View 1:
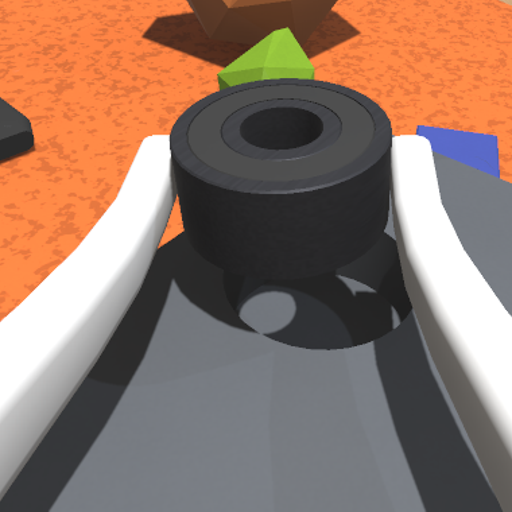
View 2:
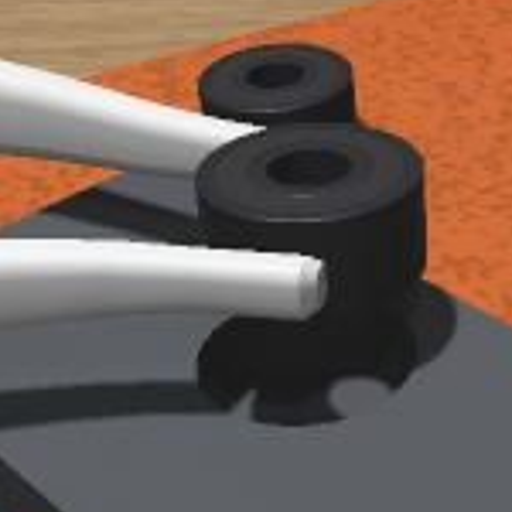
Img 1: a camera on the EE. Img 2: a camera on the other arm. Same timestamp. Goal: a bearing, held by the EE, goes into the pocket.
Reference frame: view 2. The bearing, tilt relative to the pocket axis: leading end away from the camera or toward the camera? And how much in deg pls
4° toward
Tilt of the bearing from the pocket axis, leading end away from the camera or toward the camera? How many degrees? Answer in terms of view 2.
4° toward
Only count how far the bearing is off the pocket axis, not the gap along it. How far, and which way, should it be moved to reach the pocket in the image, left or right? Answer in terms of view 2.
3.1 mm left
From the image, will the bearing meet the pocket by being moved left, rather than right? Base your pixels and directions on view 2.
Yes
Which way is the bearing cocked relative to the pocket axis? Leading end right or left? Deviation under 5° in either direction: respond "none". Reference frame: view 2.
none
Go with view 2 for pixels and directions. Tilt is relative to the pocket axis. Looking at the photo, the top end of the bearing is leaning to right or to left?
right
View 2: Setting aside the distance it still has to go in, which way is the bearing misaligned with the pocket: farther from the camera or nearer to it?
Farther
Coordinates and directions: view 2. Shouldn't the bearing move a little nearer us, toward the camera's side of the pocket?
Yes
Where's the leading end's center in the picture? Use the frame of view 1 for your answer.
(286, 209)
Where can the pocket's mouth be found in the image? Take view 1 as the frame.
(321, 273)
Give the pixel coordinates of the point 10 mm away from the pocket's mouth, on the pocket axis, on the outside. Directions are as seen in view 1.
(324, 230)
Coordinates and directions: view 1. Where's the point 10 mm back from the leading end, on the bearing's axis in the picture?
(283, 159)
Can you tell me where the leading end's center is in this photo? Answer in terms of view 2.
(316, 261)
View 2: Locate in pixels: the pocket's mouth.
(306, 355)
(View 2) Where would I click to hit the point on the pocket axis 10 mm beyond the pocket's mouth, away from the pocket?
(300, 302)
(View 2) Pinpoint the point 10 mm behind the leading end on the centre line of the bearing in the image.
(312, 203)
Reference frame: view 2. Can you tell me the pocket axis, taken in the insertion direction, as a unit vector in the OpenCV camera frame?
[0.06, 0.83, 0.56]
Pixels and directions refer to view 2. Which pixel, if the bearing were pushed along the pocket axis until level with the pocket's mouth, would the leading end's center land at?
(323, 331)
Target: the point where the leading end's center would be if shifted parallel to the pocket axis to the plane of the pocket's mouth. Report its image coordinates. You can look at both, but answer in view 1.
(285, 267)
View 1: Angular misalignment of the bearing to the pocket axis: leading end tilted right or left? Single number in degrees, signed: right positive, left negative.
4
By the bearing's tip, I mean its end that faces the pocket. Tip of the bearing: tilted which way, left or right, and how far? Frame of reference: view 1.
4° to the right
